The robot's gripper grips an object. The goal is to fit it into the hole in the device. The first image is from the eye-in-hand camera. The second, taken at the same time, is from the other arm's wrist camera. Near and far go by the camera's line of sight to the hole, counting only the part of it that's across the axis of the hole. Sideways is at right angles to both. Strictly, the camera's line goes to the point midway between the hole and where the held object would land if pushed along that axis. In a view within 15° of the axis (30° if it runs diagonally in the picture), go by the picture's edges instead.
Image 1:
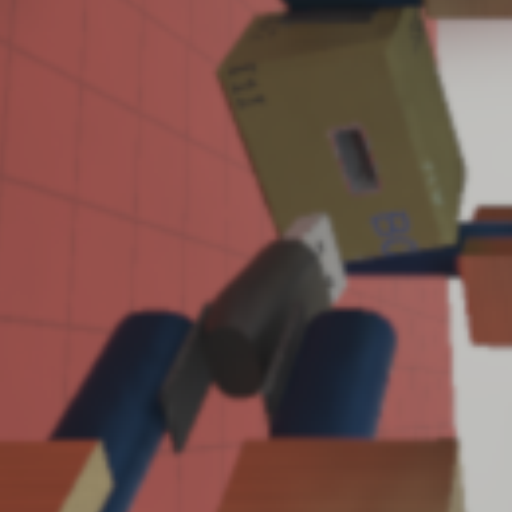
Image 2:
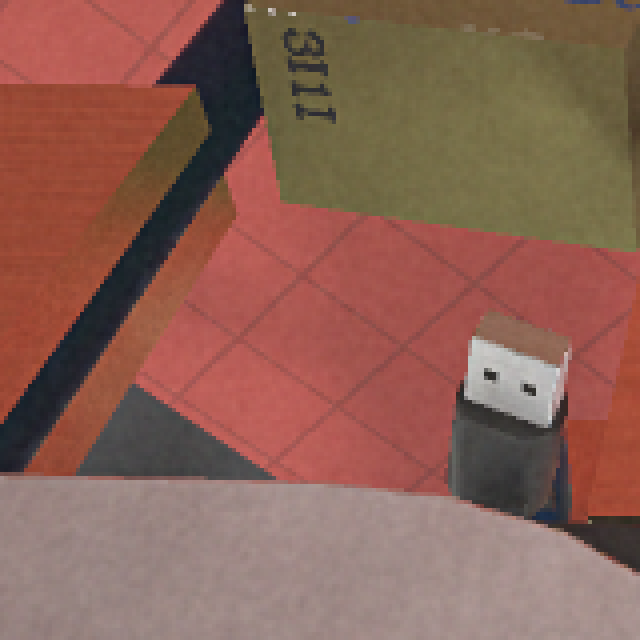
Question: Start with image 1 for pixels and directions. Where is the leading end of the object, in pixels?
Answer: (323,251)
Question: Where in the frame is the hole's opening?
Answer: (356,160)
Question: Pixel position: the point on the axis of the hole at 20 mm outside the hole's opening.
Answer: (332,223)
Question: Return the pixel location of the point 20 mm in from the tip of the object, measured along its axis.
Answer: (275,310)
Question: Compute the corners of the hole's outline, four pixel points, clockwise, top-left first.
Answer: (331,131), (359,126), (379,188), (352,193)
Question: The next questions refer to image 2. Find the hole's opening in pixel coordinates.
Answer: (503,161)
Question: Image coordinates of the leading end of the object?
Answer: (522,337)
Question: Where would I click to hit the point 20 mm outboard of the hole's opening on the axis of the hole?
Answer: (517,291)
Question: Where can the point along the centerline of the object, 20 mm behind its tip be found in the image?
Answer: (507,436)
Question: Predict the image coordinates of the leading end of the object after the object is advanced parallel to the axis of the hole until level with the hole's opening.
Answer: (503,162)
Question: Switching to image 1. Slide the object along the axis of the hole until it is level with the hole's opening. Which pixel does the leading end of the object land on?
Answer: (356,161)
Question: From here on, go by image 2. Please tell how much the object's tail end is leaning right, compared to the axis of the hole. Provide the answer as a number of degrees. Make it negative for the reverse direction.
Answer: -9.6
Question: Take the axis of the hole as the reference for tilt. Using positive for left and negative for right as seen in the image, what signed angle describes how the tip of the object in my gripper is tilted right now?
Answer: -9.6°
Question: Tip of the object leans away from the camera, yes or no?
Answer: No
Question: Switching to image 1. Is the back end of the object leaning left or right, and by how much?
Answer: Left, 9.2°
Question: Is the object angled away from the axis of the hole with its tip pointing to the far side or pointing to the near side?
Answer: far side
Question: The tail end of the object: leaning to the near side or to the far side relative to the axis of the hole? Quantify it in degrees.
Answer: 9.1° to the near side
